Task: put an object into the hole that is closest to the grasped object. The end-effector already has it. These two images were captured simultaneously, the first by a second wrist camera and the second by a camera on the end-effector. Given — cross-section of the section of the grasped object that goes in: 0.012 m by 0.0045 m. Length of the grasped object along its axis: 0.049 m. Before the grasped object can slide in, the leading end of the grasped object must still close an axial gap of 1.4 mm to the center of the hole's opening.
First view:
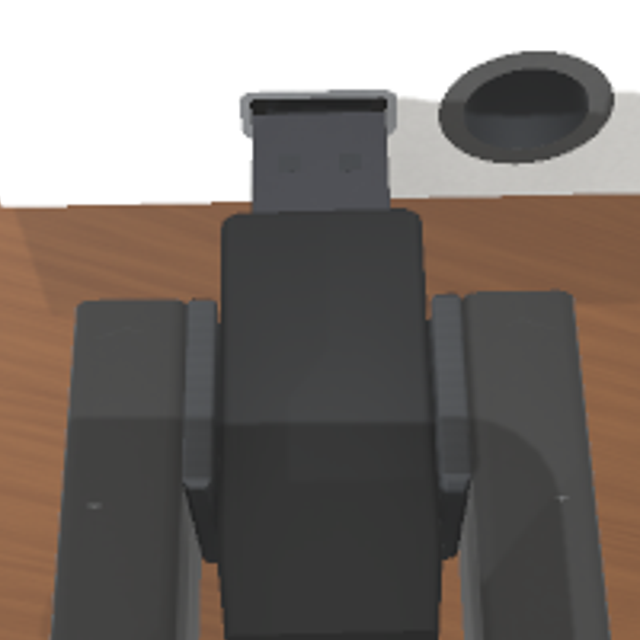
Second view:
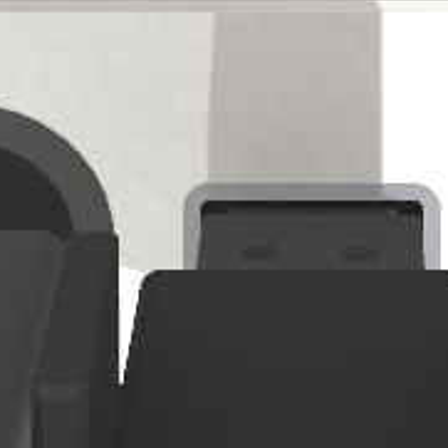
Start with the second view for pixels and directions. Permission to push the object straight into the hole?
Yes. It's lined up and straight, so slide it straight in.
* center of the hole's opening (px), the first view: (318, 115)
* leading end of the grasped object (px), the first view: (319, 127)
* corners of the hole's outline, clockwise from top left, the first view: (249, 99), (386, 96), (385, 130), (252, 133)
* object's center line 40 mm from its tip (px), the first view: (329, 536)
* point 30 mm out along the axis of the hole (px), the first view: (323, 406)
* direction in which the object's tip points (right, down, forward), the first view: [-0.02, -0.89, 0.45]
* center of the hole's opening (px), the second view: (311, 241)
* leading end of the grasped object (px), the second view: (311, 251)
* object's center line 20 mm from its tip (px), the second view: (308, 418)
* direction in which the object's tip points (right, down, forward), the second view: [0.01, -0.17, 0.98]
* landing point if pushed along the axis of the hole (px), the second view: (311, 241)
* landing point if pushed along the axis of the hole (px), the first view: (319, 114)
